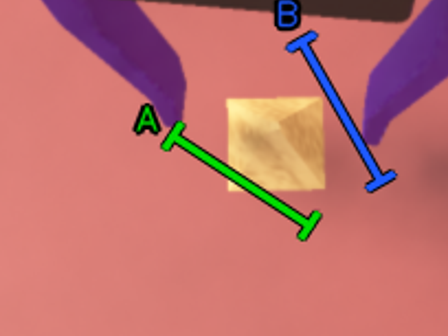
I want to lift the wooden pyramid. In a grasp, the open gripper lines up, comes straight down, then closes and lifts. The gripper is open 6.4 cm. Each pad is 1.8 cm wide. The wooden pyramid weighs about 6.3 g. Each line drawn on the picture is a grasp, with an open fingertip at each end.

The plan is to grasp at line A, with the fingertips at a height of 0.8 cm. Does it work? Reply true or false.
false
